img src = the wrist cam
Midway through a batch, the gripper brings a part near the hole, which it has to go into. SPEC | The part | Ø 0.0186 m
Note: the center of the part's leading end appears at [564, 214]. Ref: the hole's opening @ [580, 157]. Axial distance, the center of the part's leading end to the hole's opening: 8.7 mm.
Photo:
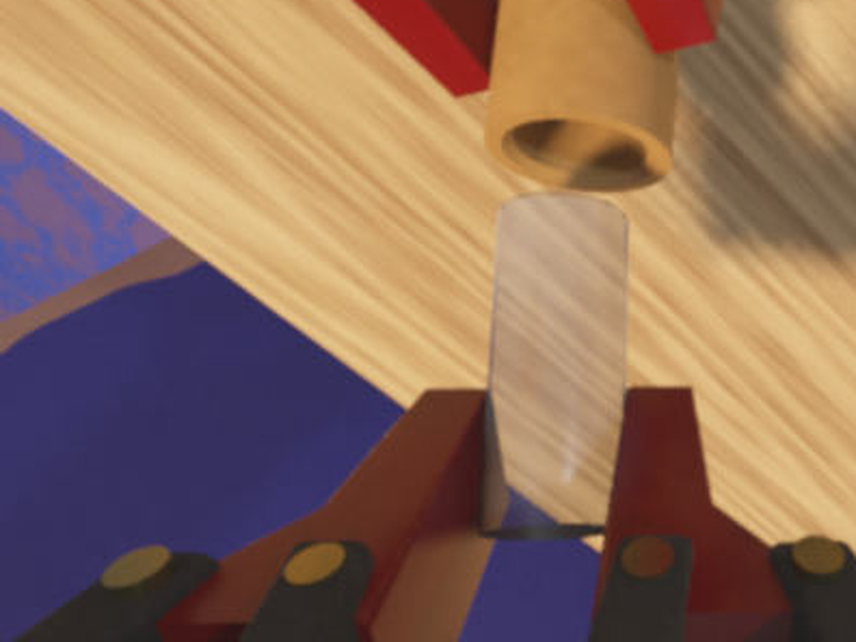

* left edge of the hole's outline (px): [511, 147]
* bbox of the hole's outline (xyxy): [511, 124, 646, 183]
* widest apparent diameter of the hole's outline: 136 px
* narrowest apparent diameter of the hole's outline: 56 px
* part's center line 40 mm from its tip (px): [554, 497]
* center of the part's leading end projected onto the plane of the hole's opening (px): [569, 158]
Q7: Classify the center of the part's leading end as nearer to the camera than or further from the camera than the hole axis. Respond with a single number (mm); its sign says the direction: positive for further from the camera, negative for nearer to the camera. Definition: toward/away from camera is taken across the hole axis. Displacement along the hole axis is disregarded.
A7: 1.1
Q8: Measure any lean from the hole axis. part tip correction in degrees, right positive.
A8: 3.1
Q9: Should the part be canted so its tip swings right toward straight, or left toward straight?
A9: Right
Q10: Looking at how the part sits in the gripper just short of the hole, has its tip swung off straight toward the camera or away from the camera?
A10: Its tip has swung 1.7° away from the camera.
